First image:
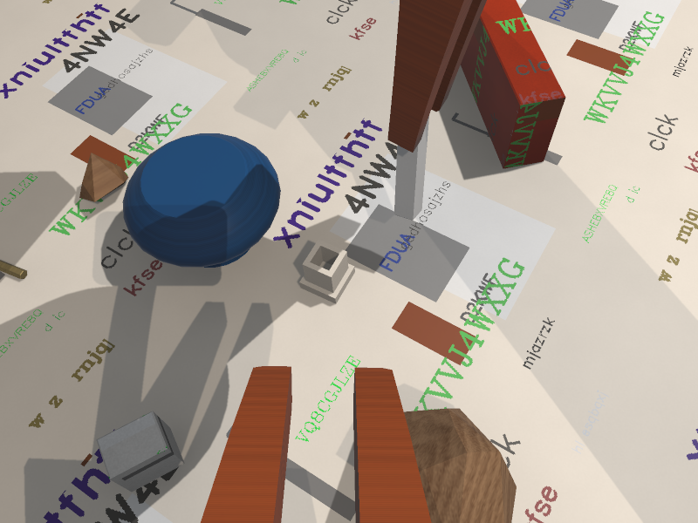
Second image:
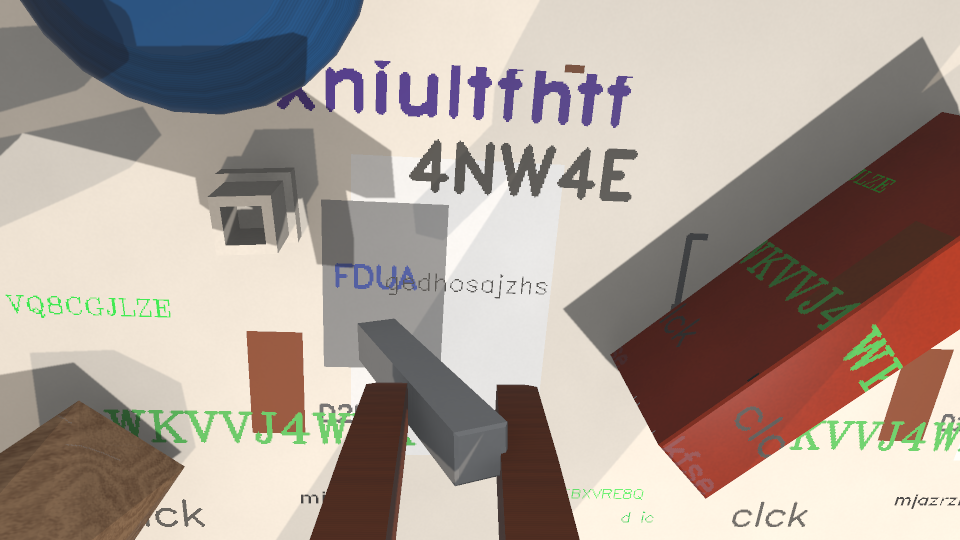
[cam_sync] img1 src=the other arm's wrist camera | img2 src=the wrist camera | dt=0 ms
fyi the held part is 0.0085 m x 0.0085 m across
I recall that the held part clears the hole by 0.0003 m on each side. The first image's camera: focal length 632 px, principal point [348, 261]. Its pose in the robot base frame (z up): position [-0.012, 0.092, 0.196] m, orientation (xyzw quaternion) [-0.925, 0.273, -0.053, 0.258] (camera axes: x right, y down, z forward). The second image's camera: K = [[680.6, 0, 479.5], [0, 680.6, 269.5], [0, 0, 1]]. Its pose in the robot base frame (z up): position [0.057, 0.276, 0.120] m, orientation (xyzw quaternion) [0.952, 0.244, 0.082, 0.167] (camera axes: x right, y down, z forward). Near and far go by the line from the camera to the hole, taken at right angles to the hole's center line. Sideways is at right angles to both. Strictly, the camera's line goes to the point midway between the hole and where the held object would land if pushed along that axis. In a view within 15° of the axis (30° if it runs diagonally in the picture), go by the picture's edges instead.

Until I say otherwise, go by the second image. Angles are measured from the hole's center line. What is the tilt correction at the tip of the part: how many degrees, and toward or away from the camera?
16° toward the camera
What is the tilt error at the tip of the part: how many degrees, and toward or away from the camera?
16° away from the camera
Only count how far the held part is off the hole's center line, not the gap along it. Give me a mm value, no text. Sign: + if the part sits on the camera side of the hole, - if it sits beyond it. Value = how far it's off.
-9.0
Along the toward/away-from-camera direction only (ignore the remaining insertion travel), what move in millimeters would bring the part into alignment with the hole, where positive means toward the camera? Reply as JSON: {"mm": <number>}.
{"mm": 9.0}
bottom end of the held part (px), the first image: [408, 213]
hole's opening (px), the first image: [324, 257]
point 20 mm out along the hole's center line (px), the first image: [320, 231]
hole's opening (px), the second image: [243, 225]
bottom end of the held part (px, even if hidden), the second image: [376, 338]
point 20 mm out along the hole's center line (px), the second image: [217, 256]
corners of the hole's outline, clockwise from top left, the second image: [219, 206], [261, 205], [266, 244], [225, 245]
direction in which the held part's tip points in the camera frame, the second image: [-0.40, -0.20, 0.90]
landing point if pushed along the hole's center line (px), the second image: [379, 318]
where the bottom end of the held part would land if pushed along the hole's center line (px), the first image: [407, 227]
